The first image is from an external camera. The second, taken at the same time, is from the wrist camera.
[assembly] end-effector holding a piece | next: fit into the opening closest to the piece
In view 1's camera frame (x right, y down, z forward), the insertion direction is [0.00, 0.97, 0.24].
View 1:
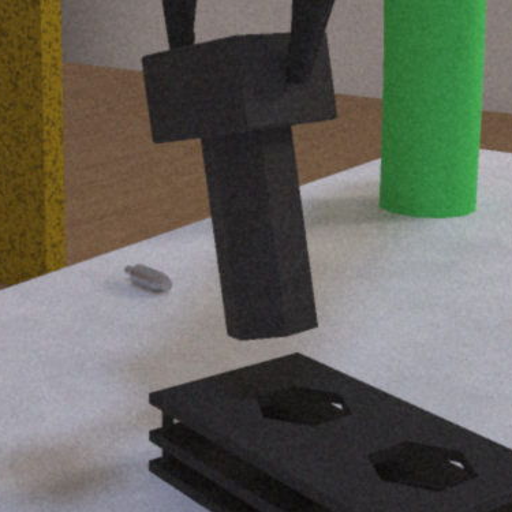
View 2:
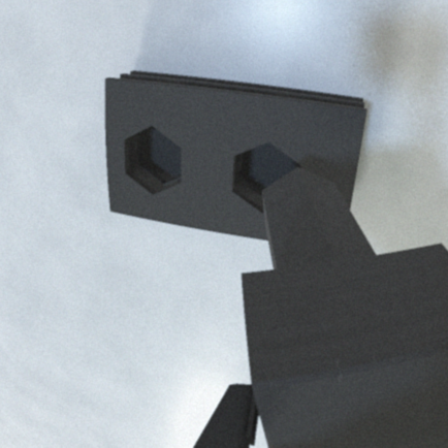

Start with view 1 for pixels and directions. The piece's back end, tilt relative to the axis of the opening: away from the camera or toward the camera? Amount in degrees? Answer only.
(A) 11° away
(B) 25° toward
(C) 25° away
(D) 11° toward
A
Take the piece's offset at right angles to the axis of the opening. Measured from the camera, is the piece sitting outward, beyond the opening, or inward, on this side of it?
Outward
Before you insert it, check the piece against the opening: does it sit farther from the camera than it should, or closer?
Farther
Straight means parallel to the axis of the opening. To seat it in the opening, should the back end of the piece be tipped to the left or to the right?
right
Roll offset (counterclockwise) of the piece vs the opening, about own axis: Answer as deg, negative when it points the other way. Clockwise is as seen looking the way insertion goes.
9
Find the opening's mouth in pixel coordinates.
[303, 405]
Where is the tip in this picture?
[272, 331]
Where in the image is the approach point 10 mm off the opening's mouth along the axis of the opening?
[303, 381]
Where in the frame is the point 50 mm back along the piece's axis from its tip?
[255, 207]
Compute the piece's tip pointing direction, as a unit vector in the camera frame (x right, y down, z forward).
[0.14, 0.99, 0.03]
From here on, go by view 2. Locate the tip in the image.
[299, 205]
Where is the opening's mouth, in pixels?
[265, 178]
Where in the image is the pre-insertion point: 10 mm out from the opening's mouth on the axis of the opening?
[262, 186]
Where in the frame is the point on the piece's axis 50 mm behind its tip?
[322, 270]
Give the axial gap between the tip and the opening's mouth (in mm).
24.8 mm
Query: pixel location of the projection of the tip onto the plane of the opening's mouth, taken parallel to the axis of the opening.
[303, 184]
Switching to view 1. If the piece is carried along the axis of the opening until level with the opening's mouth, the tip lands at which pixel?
[271, 389]
